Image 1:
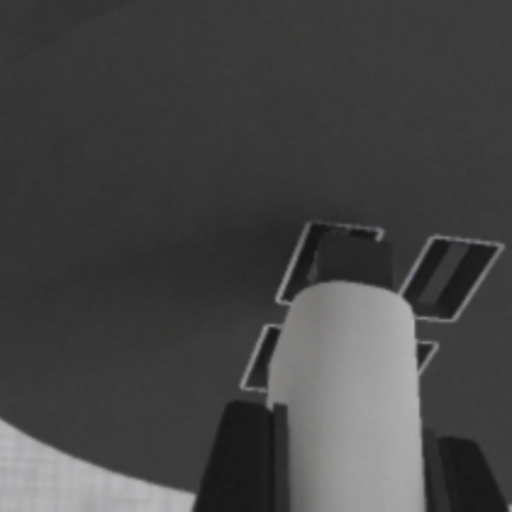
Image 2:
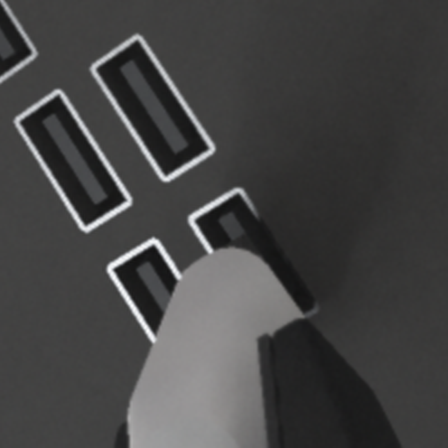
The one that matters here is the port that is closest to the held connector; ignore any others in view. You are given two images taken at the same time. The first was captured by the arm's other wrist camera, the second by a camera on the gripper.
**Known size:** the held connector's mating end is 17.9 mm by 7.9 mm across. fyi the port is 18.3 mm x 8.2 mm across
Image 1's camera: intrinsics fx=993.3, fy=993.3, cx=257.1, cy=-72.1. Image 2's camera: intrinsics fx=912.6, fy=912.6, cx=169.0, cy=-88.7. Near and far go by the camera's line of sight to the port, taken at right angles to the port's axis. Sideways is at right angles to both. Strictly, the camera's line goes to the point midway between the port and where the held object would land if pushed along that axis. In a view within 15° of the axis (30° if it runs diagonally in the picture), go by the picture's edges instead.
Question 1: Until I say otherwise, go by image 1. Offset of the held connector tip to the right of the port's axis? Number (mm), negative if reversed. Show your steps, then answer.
Tip at (339, 281), port at (327, 267)
Gap along the axis ≈ 4.1 mm
Pushed straight in, it lands at (337, 250)
Its miss has a component of 11.0 px right
Scale that way ≈ 8.11 px/mm
Offset = 11.0 / 8.11 = 1.4 mm
So: 1.4
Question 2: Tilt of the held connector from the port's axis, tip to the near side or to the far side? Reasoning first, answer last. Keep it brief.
Tip at (339, 281)
20 mm back along its center line: (338, 450)
If it were straight, that would be at (348, 459)
The difference has a component of 7.6 px to the near side
At about 4.0 px/mm, that's 7.6 / 4.0 = 1.9 mm
Its back end leans asin(1.9 / 20) = 5° that way, so its tip points to the far side
So: far side
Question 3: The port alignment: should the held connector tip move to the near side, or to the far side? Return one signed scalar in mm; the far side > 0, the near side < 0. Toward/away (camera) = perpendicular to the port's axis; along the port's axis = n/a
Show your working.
Image 1: tip at (339, 281), port at (327, 267)
Image 2: tip at (261, 302), port at (252, 262)
Let g be the gap along the axis, d the offset away from image 1's camera, and s the offset to the right in image 1
s ≈ 1.4 mm
In image 1 it looks 1.6 mm out along the axis: 0.86 g + 0.51 d = 1.6
In image 2 it looks 3.3 mm across the axis (right is positive): -0.97 d - 0.24 s = 3.3
Solving: g = 4.1 mm, d = -3.7 mm
So: 3.7
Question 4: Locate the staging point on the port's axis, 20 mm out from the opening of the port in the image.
(334, 433)
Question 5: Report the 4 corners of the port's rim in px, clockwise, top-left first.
(311, 222), (379, 231), (341, 307), (279, 300)
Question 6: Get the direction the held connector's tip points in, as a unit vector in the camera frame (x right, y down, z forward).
[0.07, -0.58, 0.81]
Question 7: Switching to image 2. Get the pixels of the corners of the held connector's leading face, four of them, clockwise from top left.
(198, 261), (245, 232), (325, 344), (277, 373)
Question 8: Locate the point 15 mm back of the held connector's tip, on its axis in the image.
(248, 366)
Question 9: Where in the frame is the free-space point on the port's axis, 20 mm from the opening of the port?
(216, 335)
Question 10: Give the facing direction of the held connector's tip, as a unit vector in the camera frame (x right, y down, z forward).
[0.20, -0.08, 0.98]
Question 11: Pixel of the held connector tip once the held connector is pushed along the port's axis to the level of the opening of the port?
(267, 288)
